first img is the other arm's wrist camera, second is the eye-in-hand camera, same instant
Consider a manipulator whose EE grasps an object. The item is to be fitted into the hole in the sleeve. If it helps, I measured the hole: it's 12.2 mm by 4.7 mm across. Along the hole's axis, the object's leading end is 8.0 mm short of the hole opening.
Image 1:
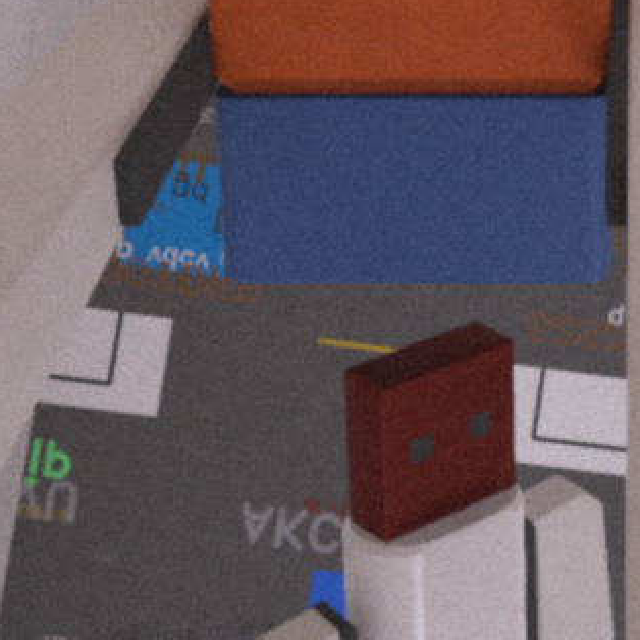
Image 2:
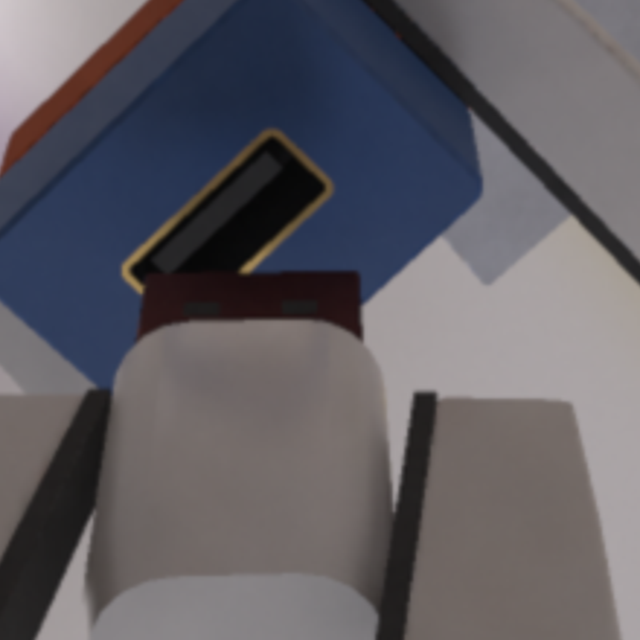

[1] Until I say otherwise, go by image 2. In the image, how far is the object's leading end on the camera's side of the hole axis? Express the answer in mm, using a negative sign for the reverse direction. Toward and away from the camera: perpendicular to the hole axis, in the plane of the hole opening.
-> -2
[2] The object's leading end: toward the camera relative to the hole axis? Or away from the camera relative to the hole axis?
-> away
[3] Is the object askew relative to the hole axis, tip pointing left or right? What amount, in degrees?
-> 0°
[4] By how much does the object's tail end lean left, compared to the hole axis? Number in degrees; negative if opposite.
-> 0
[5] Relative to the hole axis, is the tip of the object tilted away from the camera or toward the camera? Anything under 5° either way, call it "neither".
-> neither
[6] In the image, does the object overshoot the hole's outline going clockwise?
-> Yes.
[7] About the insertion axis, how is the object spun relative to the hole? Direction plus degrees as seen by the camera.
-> CW 43°
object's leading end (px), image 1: (429, 352)
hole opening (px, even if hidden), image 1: (430, 234)
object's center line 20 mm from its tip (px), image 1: (437, 601)
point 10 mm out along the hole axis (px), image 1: (434, 363)
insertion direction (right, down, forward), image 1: [0.00, -0.97, -0.26]
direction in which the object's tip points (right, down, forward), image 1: [0.00, -0.97, -0.26]
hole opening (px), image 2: (227, 229)
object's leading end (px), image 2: (254, 307)
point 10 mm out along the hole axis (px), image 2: (222, 292)
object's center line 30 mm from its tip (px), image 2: (243, 550)
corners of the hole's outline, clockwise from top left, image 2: (125, 270), (272, 132), (329, 187), (183, 323)
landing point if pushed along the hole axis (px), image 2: (256, 256)
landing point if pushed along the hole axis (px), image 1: (426, 247)
